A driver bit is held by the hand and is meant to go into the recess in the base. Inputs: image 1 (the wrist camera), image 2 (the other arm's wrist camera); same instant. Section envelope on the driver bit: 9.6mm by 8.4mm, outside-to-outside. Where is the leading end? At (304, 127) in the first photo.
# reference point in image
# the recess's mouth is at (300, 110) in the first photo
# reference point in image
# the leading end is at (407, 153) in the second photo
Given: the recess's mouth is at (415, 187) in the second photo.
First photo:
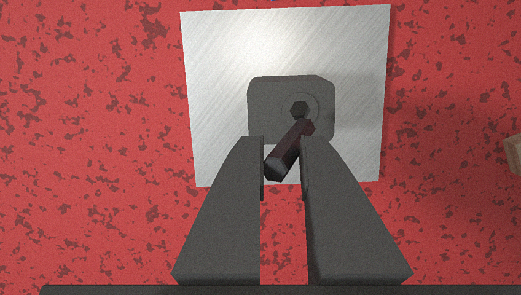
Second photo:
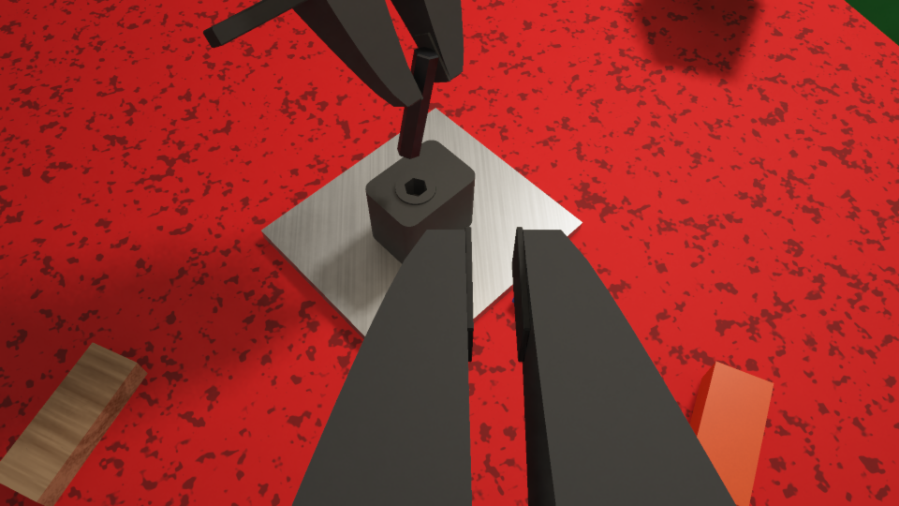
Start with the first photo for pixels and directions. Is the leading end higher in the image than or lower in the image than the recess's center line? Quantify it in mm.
Lower, 4 mm
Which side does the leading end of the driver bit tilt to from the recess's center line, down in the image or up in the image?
Up
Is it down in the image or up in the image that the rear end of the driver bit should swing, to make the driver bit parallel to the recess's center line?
Up
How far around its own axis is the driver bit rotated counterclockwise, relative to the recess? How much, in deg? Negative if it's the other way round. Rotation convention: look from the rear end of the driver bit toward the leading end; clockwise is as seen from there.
-2
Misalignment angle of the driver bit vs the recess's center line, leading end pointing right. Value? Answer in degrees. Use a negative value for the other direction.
20
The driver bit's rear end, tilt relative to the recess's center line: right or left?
Left
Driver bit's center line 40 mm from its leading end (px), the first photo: (277, 164)
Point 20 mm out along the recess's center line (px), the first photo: (305, 119)
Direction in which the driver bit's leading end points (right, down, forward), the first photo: [0.34, -0.36, 0.87]
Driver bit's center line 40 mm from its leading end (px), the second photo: (424, 62)
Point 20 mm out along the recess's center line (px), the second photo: (414, 157)
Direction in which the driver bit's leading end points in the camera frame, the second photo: [-0.19, 0.74, 0.64]
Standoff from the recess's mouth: 19 mm
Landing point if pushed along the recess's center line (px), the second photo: (409, 181)
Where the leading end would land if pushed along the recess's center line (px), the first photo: (299, 118)
